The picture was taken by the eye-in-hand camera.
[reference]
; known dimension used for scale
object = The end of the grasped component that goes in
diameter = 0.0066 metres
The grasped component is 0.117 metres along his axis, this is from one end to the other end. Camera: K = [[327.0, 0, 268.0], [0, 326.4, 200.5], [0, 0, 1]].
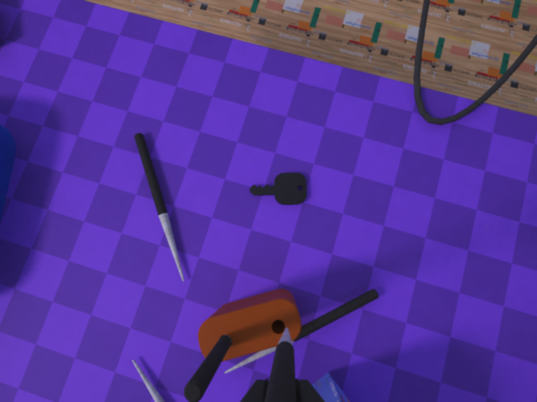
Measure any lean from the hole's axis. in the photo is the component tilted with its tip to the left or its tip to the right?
right
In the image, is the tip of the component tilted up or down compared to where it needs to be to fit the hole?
down
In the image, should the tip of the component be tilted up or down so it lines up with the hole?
up
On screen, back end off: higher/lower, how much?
Higher, 3°
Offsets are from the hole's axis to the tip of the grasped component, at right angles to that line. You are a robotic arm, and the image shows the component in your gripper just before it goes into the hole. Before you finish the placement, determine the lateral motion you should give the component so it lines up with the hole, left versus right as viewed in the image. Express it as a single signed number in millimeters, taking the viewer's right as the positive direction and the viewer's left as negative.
-4 mm
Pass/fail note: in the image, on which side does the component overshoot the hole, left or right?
Right
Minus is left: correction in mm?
-4 mm
